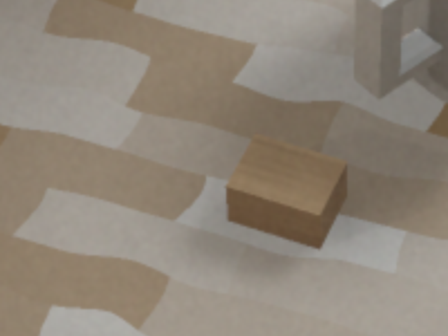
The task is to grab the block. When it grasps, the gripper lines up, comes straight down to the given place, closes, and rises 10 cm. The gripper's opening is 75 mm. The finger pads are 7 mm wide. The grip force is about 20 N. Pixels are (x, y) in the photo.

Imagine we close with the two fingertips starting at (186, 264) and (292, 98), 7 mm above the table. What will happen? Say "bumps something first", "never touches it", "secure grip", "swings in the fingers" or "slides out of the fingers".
secure grip
